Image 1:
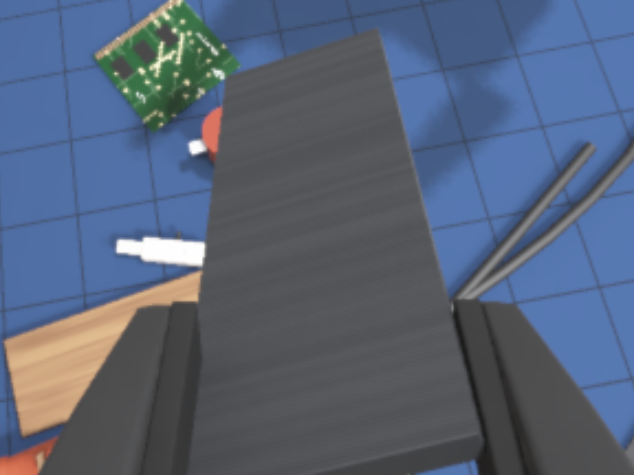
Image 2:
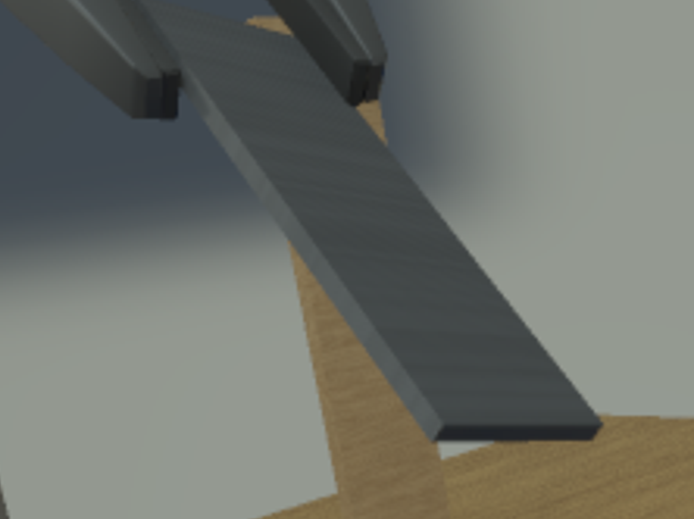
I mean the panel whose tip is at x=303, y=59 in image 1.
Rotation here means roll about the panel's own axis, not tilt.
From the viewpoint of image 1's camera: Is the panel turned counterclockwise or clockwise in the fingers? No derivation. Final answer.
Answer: Counterclockwise
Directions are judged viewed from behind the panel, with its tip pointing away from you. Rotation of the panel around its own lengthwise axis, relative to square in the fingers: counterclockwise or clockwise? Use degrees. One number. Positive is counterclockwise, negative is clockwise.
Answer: 17
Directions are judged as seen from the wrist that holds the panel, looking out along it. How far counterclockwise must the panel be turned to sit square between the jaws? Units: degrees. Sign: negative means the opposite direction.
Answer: -17
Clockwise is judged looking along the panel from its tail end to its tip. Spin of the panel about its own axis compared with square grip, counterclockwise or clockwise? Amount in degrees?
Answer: Counterclockwise, 17°
